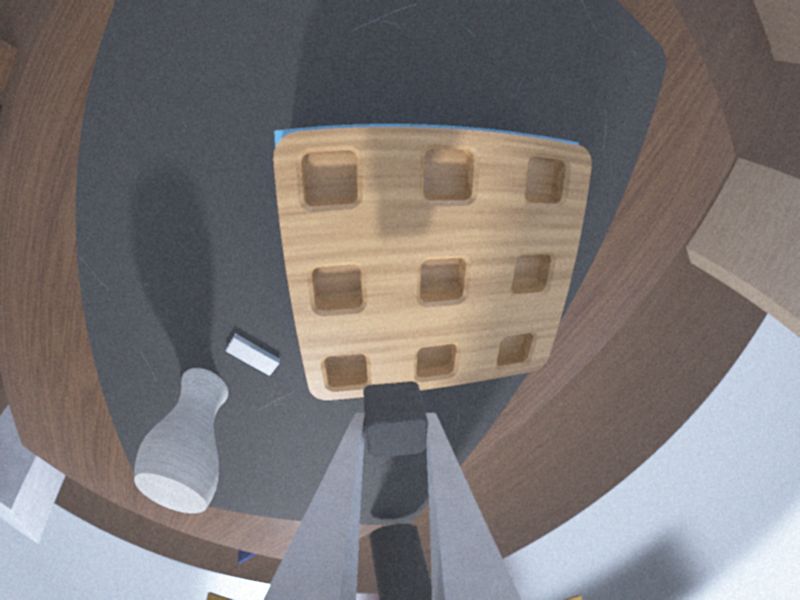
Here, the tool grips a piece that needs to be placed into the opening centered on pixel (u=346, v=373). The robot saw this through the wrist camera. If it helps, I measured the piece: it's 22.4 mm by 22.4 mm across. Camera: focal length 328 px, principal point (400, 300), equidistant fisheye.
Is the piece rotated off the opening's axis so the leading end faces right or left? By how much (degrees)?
Right, 3°

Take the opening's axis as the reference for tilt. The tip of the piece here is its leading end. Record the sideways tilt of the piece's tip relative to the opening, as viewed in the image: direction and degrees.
Right, 3°

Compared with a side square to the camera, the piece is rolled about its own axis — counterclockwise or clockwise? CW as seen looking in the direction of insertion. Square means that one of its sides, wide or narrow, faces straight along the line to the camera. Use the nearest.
Clockwise

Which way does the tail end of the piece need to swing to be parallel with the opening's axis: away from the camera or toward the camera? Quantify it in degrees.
0°

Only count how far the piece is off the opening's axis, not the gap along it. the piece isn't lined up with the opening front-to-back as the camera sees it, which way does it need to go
back, away from the camera

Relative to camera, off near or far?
Near
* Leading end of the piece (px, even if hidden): (391, 401)
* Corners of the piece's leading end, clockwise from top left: (364, 384), (417, 380), (415, 414), (367, 419)
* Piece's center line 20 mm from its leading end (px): (397, 439)
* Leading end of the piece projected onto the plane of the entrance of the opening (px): (378, 340)
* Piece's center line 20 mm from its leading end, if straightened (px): (400, 439)
